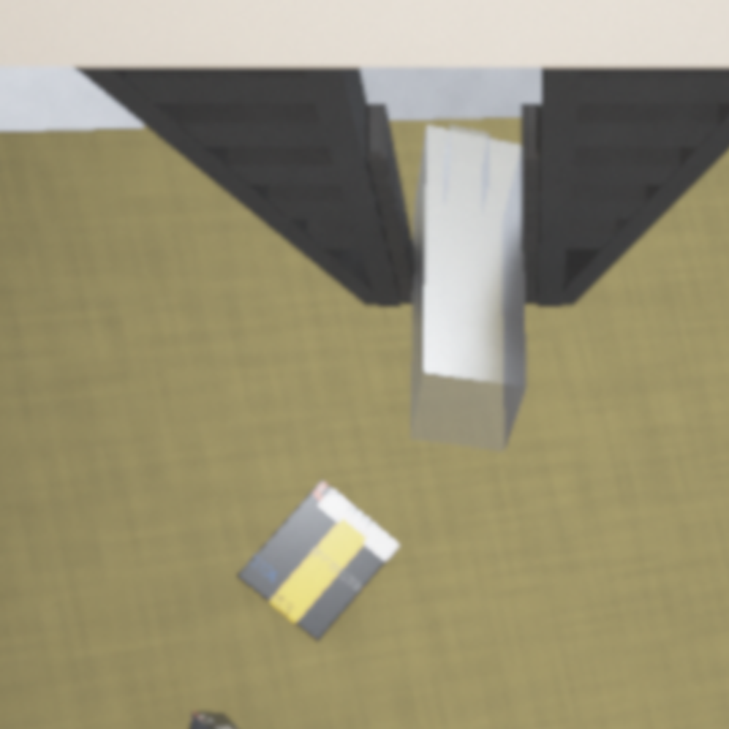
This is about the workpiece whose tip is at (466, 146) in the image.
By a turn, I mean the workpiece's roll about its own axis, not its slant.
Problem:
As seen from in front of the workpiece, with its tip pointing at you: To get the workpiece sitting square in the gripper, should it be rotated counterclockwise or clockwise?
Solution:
clockwise
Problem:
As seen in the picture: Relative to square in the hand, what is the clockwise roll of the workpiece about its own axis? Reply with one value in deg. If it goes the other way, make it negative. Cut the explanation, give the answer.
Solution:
13.7
